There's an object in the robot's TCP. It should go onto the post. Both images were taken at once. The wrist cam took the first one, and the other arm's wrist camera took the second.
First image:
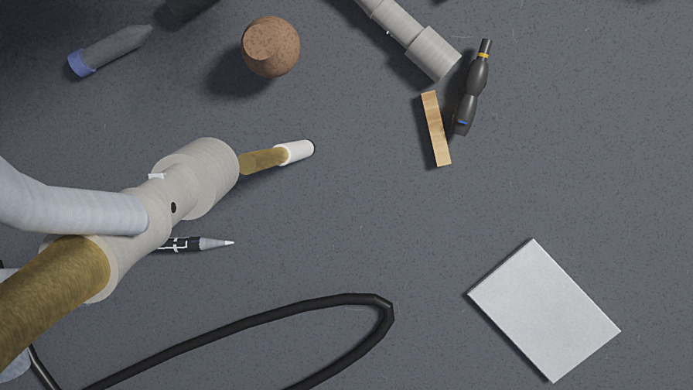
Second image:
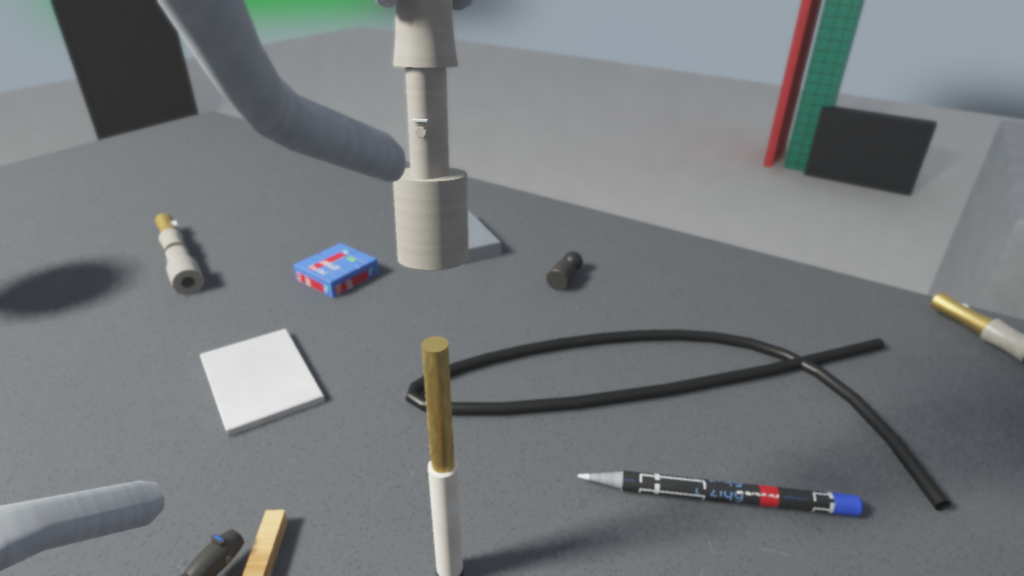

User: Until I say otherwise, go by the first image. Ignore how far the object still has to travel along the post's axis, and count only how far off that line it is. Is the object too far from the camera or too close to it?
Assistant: Too far from the camera, by 1 mm.
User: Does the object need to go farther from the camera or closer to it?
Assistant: Closer to the camera, by 1 mm.
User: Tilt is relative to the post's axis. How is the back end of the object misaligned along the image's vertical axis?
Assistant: Tilted down
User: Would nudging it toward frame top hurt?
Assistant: Yes
